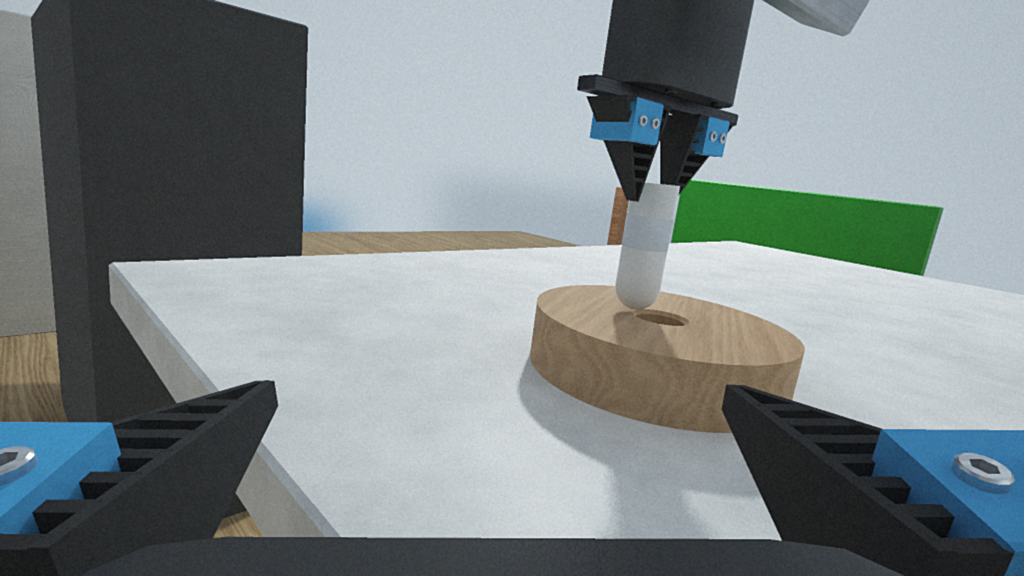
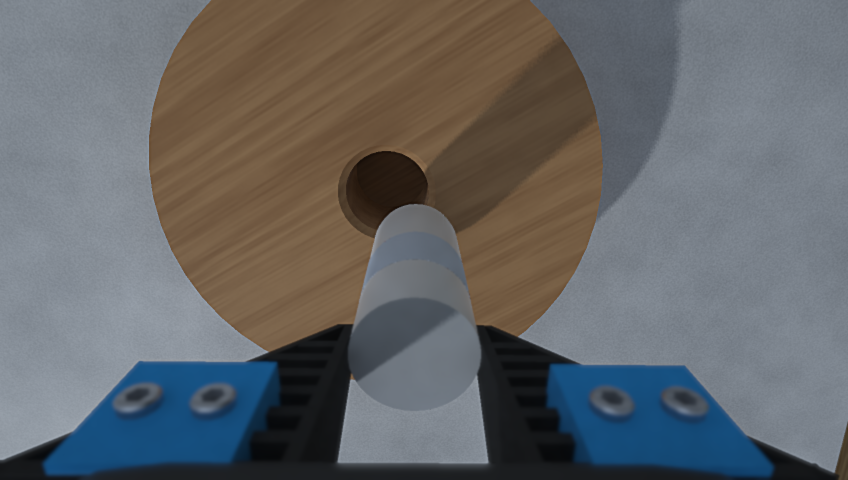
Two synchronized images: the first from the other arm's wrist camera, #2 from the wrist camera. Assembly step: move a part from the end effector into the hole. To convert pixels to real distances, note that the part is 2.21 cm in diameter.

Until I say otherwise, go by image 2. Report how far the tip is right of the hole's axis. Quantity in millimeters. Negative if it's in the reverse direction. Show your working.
Tip at [416, 232], hole at [387, 194]
Gap along the axis ≈ 2.0 mm
Pushed straight in, it lands at [416, 229]
Its miss has a component of 32.8 px right
Scale that way ≈ 3.49 px/mm
Offset = 32.8 / 3.49 = 9.4 mm
Answer: 9.4

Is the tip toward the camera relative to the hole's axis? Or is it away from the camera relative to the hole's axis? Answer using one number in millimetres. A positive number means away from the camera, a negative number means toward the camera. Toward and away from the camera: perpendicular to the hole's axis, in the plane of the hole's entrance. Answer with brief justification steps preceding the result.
Image 2: tip at [416, 232], hole at [387, 194]
Image 1: tip at [633, 308], hole at [660, 317]
Let g be the gap along the axis, d the offset away from image 2's camera, and s the offset to the right in image 2
s ≈ 9.4 mm
In image 2 it looks 8.5 mm out along the axis: 0.27 g + 0.96 d - 0.13 s = 8.5
In image 1 it looks 1.8 mm out along the axis: 0.97 g + 0.16 d - 0.18 s = 1.8
Solving: g = 2.0 mm, d = 9.6 mm
Answer: 9.6

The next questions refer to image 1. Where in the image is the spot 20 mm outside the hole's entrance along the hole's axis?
[668, 277]

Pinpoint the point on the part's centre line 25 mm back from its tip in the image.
[642, 259]

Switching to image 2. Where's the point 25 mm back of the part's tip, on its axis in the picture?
[415, 267]

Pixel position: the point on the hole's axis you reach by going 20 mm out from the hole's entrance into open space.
[381, 215]

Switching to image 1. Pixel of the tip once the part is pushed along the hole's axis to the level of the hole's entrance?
[633, 312]
